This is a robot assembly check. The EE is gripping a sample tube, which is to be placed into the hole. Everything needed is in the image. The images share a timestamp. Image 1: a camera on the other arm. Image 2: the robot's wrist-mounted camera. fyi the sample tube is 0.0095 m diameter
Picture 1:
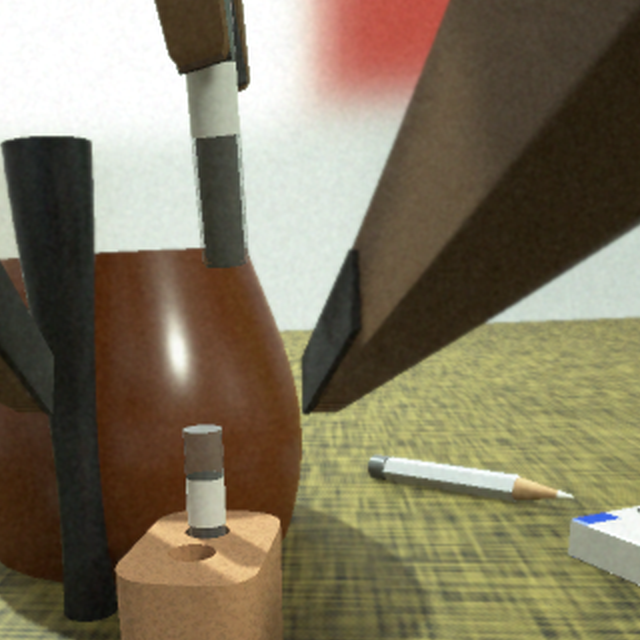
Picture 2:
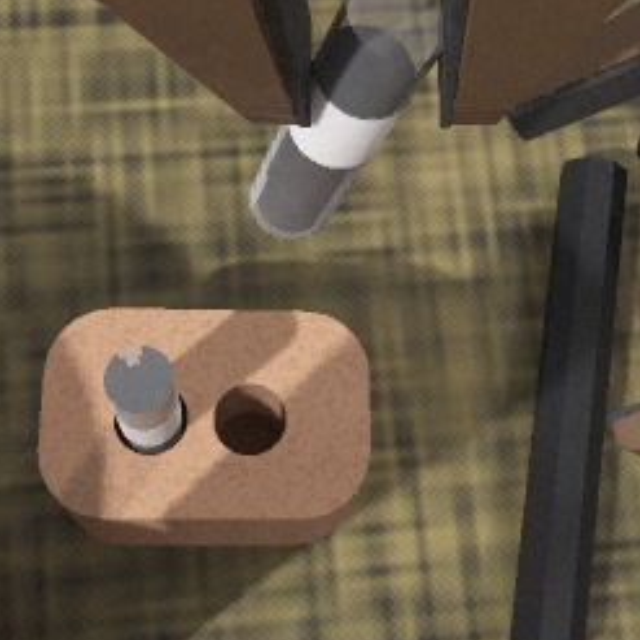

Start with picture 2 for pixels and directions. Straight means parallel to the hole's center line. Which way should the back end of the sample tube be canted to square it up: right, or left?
It should be canted left.
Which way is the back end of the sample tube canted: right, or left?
It's canted right.
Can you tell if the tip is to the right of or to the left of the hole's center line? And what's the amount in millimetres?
right, 3.6 mm
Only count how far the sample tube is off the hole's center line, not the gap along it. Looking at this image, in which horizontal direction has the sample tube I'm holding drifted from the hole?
To the right.
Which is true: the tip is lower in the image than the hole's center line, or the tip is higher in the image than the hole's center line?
higher
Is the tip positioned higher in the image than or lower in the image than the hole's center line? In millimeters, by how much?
higher, 11.9 mm
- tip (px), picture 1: (226, 264)
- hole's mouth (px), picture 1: (191, 552)
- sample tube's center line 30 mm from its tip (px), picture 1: (212, 101)
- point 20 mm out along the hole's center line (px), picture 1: (187, 470)
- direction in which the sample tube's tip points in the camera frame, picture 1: [0.10, 0.90, 0.42]
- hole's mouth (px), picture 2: (250, 419)
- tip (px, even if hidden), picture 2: (288, 204)
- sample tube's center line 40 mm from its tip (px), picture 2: (376, 53)
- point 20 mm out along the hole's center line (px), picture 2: (250, 391)
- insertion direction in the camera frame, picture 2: [-0.12, 0.32, 0.94]
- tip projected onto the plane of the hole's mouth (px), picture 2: (275, 346)
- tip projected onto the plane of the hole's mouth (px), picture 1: (237, 560)
